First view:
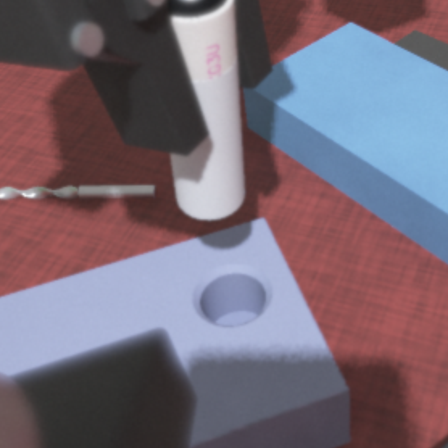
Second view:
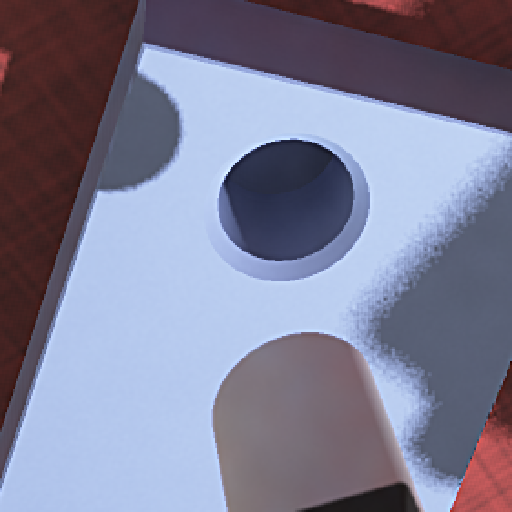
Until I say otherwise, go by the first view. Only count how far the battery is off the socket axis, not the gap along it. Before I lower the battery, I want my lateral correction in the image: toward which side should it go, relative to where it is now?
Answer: The right.

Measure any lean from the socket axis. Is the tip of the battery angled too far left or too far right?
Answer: Too far left

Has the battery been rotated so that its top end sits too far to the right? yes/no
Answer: yes

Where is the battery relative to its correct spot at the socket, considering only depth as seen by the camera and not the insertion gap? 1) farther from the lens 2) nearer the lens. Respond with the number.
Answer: 1

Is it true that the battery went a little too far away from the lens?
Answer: Yes

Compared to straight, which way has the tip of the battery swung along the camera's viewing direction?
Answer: Away from the camera
